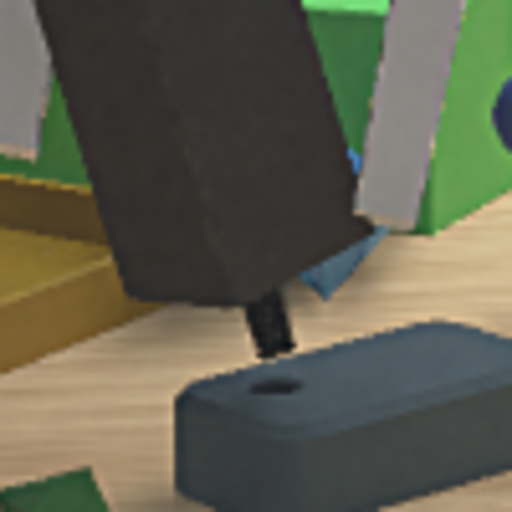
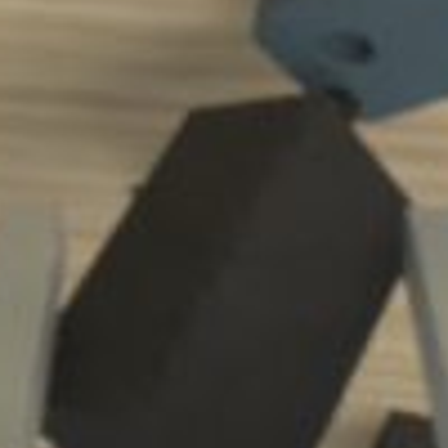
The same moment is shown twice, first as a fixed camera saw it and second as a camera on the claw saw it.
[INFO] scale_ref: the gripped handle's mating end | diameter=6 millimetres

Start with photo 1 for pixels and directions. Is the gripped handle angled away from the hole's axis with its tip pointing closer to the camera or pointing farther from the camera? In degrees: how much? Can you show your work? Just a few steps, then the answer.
If it were straight, the gripped handle would be seen about 73° from end-on
It's seen about 73° from end-on
Its back end leans 73 - 73 = 0°
Final answer: 0 degrees

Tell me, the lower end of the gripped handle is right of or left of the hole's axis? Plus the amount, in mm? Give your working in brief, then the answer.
Tip at (277, 351), hole at (273, 385)
Gap along the axis ≈ 5.9 mm
Pushed straight in, it lands at (277, 392)
Its miss has a component of 4.5 px right
Scale that way ≈ 7.2 px/mm
Offset = 4.5 / 7.2 = 0.6 mm
Final answer: 0.6 mm right

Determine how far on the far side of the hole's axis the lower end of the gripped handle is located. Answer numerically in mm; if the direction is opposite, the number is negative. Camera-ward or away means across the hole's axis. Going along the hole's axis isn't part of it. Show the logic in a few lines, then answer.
Photo 1: tip at (277, 351), hole at (273, 385)
Photo 2: tip at (343, 98), hole at (346, 51)
Let g be the gap along the axis, d the offset away from photo 1's camera, and s the offset to the right in photo 1
s ≈ 0.6 mm
In photo 1 it looks 4.6 mm out along the axis: 0.95 g + 0.3 d = 4.6
In photo 2 it looks 6.6 mm out along the axis: 0.77 g - 0.63 d - 0.04 s = 6.6
Solving: g = 5.9 mm, d = -3.3 mm
Final answer: -3.3

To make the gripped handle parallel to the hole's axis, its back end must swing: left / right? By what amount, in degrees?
16 degrees right
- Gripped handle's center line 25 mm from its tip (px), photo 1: (224, 183)
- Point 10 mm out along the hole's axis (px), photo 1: (271, 315)
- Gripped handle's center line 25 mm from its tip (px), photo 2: (266, 236)
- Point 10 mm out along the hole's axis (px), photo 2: (336, 106)
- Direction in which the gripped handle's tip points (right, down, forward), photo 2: [0.46, -0.72, 0.52]
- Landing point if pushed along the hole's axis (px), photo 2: (349, 66)

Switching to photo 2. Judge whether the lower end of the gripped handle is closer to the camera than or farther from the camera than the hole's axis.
Farther
